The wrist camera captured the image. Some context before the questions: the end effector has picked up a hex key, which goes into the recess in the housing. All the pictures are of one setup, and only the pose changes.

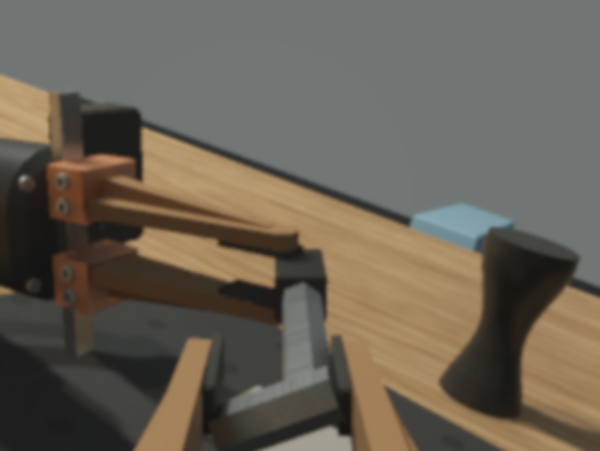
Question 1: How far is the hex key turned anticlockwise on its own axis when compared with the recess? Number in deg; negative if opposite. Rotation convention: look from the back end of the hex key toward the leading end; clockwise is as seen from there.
22
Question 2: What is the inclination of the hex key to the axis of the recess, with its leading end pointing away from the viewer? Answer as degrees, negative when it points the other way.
0
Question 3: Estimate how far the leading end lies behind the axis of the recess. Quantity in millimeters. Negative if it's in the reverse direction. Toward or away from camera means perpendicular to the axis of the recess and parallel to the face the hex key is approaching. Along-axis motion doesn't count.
-2
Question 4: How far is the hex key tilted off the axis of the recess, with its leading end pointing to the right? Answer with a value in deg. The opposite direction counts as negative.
0
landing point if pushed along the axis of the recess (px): (300, 292)
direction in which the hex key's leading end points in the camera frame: [0.03, -0.23, 0.97]
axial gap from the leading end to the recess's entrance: 6 mm

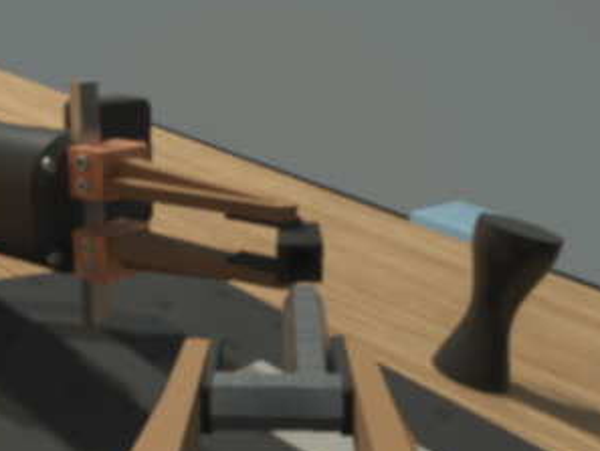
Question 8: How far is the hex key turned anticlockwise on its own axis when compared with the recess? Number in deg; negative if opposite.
0
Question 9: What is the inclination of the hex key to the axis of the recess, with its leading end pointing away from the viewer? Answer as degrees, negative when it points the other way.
0
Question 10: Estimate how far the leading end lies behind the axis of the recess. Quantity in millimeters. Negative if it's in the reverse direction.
0
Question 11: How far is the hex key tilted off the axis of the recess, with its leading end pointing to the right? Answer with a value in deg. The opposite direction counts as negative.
0
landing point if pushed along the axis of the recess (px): (299, 263)
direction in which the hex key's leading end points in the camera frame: [0.03, -0.23, 0.97]
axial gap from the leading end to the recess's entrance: 29 mm

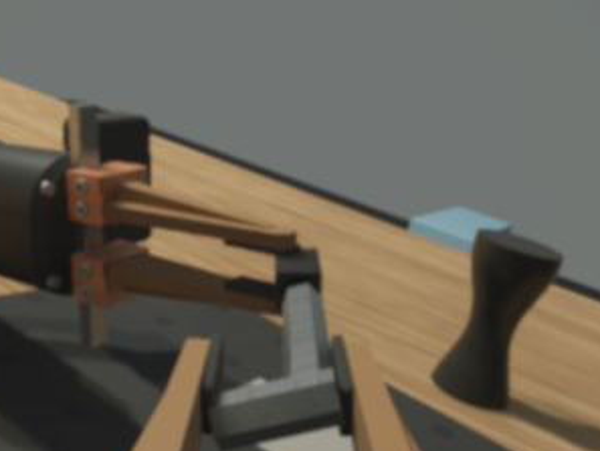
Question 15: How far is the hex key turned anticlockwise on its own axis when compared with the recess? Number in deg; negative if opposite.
15
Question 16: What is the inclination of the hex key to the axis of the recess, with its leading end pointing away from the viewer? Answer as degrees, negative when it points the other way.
0
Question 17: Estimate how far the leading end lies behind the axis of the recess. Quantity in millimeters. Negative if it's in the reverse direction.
-7
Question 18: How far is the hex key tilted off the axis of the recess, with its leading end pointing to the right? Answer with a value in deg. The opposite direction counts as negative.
0
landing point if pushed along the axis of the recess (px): (299, 266)
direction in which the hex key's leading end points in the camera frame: [0.03, -0.22, 0.97]
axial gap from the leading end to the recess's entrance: 27 mm

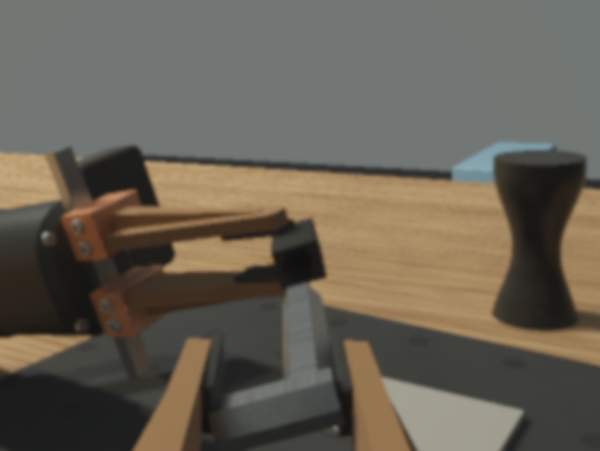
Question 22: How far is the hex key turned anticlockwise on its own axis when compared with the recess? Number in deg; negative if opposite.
0
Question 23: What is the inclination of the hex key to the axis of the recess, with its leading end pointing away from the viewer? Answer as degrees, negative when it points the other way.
0
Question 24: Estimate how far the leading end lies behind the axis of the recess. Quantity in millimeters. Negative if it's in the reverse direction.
0
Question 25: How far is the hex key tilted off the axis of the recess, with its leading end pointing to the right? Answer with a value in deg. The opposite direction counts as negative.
0
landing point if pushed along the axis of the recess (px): (299, 264)
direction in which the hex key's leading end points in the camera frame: [0.03, -0.23, 0.97]
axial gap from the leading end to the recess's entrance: 28 mm
